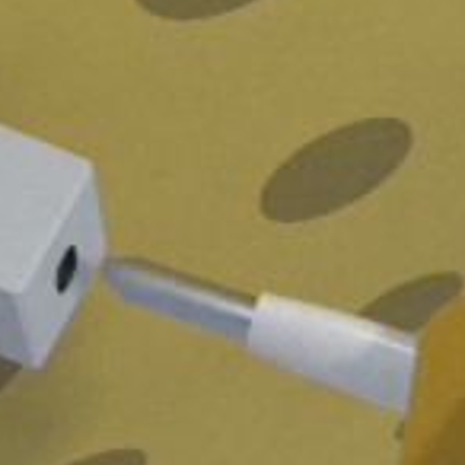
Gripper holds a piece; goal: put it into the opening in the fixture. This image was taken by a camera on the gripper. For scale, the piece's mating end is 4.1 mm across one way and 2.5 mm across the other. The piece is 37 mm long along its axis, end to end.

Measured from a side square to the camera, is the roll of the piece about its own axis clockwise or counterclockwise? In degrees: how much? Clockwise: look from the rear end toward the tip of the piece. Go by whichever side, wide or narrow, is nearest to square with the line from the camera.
27 degrees clockwise
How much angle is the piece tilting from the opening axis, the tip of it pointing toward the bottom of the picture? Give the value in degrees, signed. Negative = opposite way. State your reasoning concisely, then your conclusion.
Tip at (102, 268)
20 mm back along its center line: (370, 360)
If it were straight, that would be at (363, 375)
The difference has a component of 16.7 px toward the top of the picture
At about 14.25 px/mm, that's 16.7 / 14.25 = 1.2 mm
Its rear end leans asin(1.2 / 20) = 3° that way, so its tip points toward the bottom of the picture
So: 3
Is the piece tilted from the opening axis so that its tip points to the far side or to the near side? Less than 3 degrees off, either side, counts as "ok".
near side
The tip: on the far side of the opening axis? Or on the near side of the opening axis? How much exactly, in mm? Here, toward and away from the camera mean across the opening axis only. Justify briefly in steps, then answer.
Tip at (102, 268), opening at (66, 270)
Gap along the axis ≈ 2.2 mm
Pushed straight in, it lands at (74, 256)
Its miss has a component of 1.8 px to the far side
Scale that way ≈ 4.0 px/mm
Offset = 1.8 / 4.0 = 0.4 mm
So: 0.4 mm to the far side
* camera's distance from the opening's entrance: 13.1 cm
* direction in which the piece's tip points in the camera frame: [-0.95, -0.33, -0.02]
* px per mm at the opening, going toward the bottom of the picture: 14.2
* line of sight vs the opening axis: 74 degrees
